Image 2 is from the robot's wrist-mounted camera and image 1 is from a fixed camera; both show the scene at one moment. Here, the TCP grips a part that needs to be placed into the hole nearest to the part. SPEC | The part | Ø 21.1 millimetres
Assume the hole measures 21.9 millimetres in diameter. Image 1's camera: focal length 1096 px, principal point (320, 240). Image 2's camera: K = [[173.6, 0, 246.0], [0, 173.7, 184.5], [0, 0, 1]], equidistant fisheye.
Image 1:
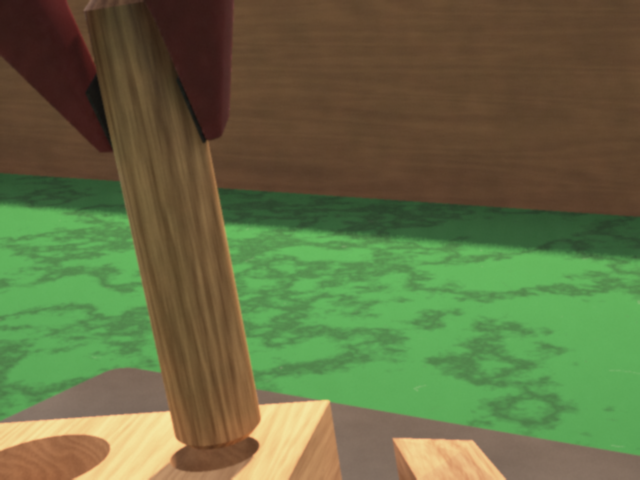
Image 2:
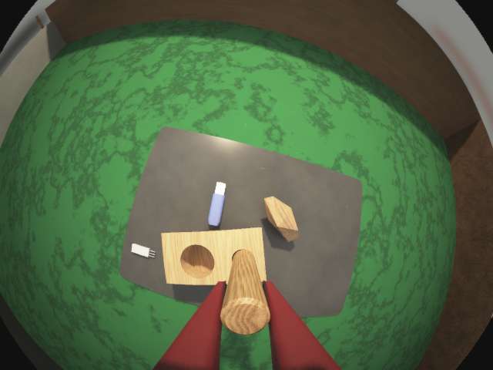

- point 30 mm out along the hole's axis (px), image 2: (242, 266)
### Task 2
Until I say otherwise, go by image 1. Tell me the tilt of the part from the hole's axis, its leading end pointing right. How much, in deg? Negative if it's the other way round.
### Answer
1
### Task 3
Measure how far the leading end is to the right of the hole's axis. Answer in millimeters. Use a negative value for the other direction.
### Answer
2
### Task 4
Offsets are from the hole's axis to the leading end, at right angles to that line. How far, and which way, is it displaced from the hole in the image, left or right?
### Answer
2 mm right
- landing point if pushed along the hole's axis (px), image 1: (222, 450)
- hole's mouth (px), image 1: (214, 452)
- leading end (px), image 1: (219, 433)
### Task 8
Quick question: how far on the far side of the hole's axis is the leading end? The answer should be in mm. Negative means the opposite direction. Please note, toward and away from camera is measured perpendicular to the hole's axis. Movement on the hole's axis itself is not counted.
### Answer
0
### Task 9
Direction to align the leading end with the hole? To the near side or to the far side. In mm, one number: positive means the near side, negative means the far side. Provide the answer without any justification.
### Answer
0
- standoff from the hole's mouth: 4 mm
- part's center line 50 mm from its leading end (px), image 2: (244, 276)
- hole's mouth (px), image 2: (242, 259)
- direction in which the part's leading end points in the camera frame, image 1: [0.16, 0.95, 0.25]
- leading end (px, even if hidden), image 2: (244, 259)
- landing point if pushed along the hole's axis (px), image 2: (244, 258)
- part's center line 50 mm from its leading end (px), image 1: (179, 235)
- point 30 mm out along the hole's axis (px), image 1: (193, 334)
